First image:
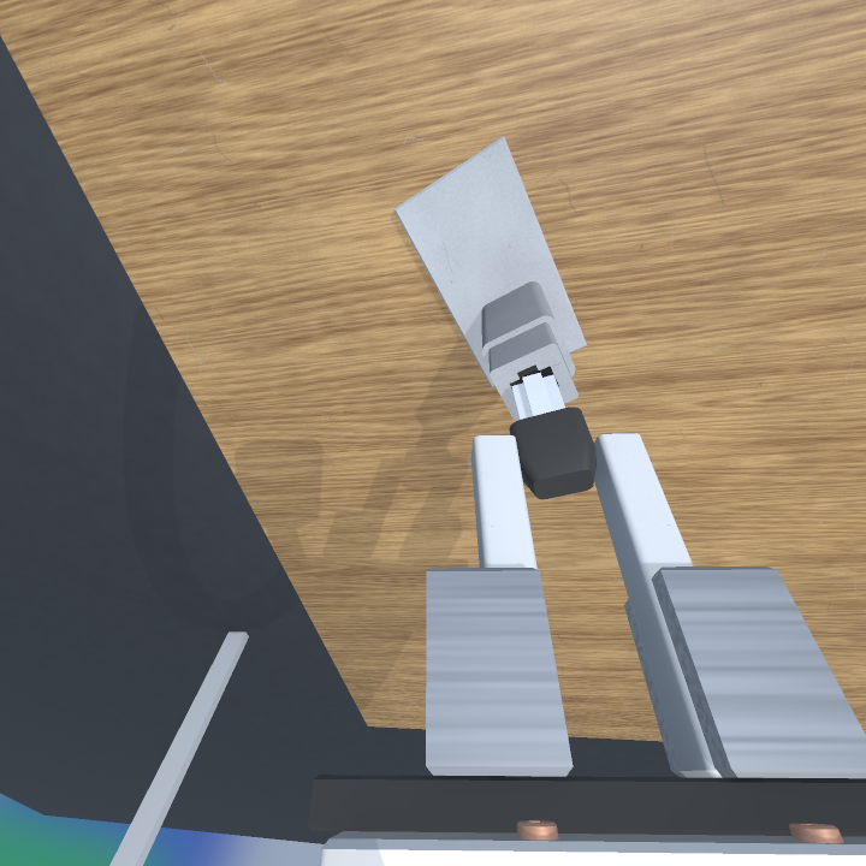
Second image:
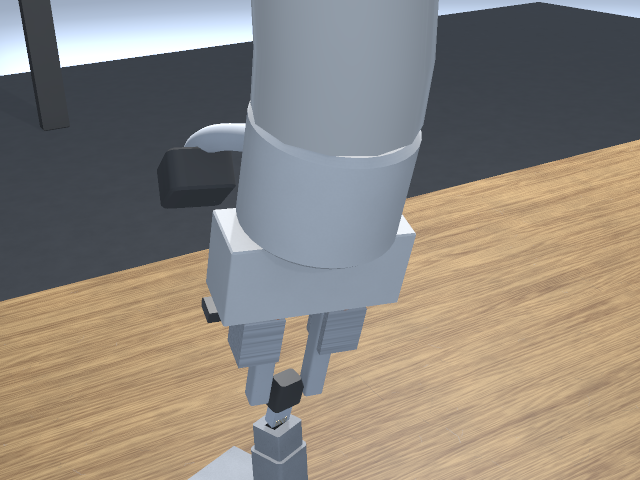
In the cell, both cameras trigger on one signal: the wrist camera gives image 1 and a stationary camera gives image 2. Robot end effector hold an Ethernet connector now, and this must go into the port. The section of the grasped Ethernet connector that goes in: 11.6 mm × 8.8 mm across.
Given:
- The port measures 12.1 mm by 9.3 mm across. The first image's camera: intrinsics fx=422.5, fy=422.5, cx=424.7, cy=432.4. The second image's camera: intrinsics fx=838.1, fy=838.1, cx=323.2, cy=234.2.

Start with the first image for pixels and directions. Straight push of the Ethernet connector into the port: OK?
Not yet. Tilt the Ethernet connector's rear end 3 deg left and 17 deg towards the camera, pivoting on its tip. Turn it 11 deg counterclockwise, as seen from its rear end. Then slide it straight in.
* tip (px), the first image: x=534, y=387
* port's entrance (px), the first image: x=534, y=385
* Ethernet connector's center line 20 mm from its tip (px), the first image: x=550, y=443
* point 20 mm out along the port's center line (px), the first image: x=542, y=423
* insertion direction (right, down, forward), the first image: [0.10, -0.57, 0.82]
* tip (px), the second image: x=276, y=420
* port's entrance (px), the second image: x=277, y=422
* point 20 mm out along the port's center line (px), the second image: x=275, y=391
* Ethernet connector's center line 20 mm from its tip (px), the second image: x=283, y=394
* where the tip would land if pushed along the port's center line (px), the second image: x=276, y=422
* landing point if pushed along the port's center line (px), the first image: x=533, y=385

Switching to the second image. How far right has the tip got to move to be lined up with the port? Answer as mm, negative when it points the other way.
0.1
